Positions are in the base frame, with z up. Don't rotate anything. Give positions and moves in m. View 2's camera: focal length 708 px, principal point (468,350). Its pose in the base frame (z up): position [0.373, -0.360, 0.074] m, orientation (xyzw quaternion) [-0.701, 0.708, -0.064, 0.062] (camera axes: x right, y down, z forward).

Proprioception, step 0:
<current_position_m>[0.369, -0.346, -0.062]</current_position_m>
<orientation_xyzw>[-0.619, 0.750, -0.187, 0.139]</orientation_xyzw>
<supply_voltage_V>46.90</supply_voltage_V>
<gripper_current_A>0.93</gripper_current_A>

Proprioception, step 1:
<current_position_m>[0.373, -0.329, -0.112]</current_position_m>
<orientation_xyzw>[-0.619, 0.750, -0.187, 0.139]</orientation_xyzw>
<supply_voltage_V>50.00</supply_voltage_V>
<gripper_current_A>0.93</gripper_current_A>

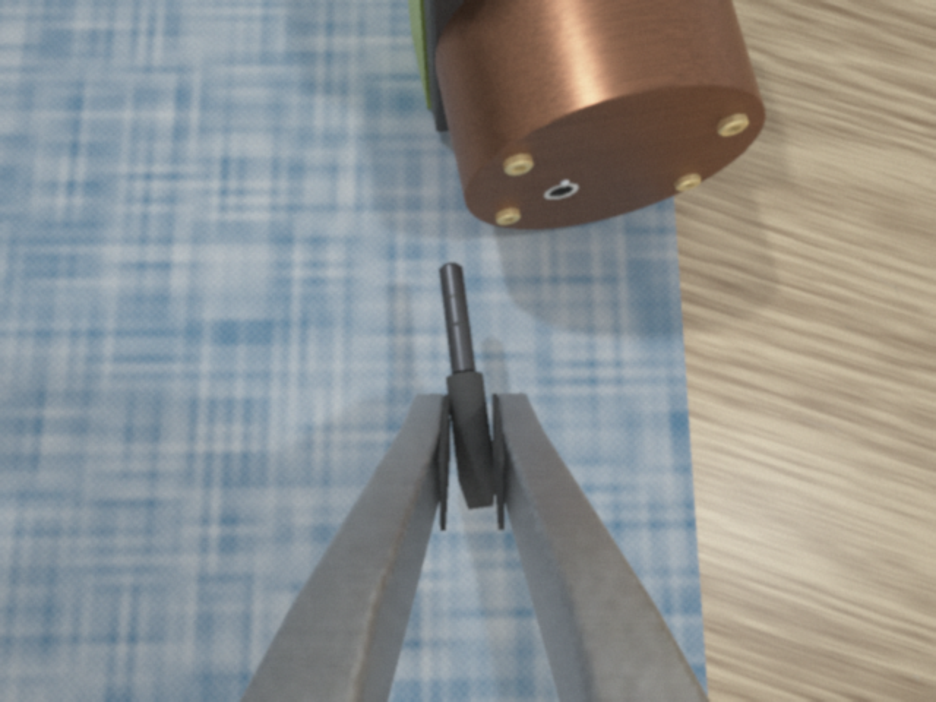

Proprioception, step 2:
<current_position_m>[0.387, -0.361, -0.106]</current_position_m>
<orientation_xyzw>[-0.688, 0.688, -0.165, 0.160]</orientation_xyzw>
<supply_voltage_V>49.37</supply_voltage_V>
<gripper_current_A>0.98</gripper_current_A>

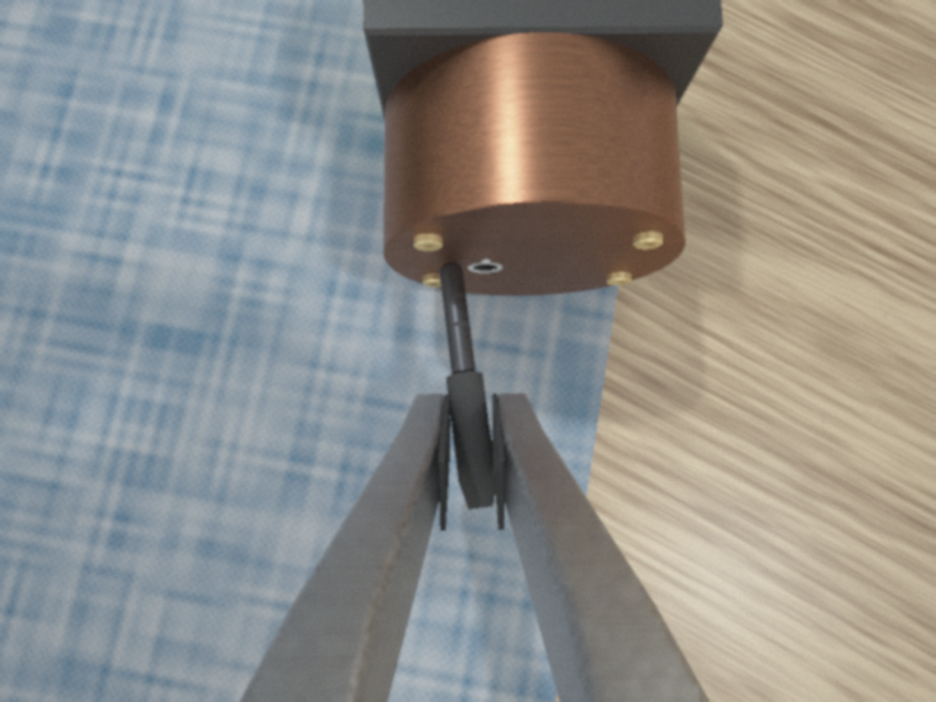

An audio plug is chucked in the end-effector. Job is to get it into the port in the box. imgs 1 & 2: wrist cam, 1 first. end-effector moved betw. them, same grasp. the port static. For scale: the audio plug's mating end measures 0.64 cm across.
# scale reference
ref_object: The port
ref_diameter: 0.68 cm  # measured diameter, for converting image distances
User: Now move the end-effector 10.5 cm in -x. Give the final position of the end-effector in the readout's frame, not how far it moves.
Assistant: [0.282, -0.361, -0.106]
